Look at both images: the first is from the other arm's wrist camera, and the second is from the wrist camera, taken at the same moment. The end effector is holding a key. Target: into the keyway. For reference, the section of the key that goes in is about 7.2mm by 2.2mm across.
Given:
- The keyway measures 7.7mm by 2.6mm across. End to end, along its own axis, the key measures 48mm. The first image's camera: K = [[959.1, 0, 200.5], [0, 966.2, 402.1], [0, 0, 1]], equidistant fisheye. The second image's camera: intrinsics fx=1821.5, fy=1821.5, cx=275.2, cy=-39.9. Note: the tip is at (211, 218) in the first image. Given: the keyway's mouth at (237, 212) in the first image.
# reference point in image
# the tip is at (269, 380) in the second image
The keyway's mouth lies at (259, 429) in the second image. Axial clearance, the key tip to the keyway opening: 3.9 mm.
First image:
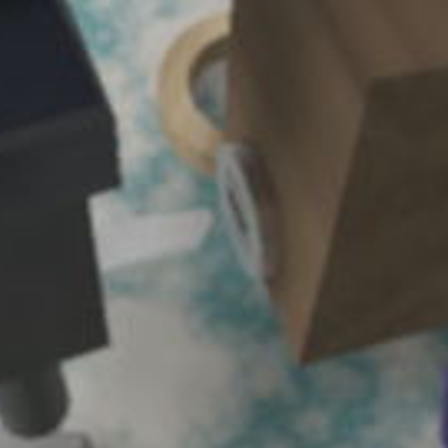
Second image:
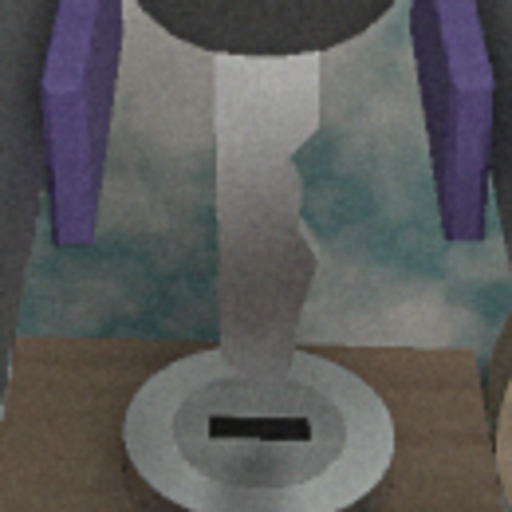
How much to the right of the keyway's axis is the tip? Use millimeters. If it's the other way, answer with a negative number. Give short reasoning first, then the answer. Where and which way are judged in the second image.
Tip at (269, 380), keyway at (259, 429)
Gap along the axis ≈ 3.9 mm
Pushed straight in, it lands at (267, 422)
Its miss has a component of 7.6 px right
Scale that way ≈ 13.19 px/mm
Offset = 7.6 / 13.19 = 0.6 mm
=> 0.6

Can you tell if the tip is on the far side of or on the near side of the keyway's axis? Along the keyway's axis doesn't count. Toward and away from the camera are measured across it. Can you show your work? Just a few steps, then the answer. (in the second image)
The second image: tip at (269, 380), keyway at (259, 429)
The first image: tip at (211, 218), keyway at (237, 212)
Let g be the gap along the axis, d the offset away from the second image's camera, and s the offset to the right in the second image
s ≈ 0.6 mm
In the second image it looks 3.5 mm out along the axis: 0.77 g + 0.64 d = 3.5
In the first image it looks 4.0 mm out along the axis: 0.98 g + 0.19 d + 0.1 s = 4.0
Solving: g = 3.9 mm, d = 0.8 mm
=> far side

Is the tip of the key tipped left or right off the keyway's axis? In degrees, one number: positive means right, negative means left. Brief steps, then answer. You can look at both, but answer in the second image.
Tip at (269, 380)
30 mm back along its center line: (266, 25)
If it were straight, that would be at (290, 25)
The difference has a component of 23.5 px left
At about 14.69 px/mm, that's 23.5 / 14.69 = 1.6 mm
Its rear end leans asin(1.6 / 30) = 3° that way, so its tip points right
=> 3

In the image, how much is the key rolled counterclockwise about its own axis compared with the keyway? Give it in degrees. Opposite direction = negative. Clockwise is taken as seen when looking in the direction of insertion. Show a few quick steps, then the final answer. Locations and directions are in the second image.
Across its tip, its midline runs from (255, 381) to (284, 380)
Matched to the keyway, that would run from (255, 381) to (284, 380)
So it's rolled about 0°
=> 0
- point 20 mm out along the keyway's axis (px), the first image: (107, 246)
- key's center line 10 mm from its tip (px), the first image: (147, 237)
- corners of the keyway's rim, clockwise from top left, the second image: (209, 416), (309, 419), (310, 442), (208, 439)
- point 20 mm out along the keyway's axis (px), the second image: (271, 204)
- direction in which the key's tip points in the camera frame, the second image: [0.01, 0.90, 0.43]
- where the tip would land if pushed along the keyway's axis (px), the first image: (236, 211)

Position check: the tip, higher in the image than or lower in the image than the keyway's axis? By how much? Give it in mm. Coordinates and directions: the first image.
higher, 0.1 mm

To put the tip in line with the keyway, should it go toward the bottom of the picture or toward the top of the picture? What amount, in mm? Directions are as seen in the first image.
down, 0.1 mm
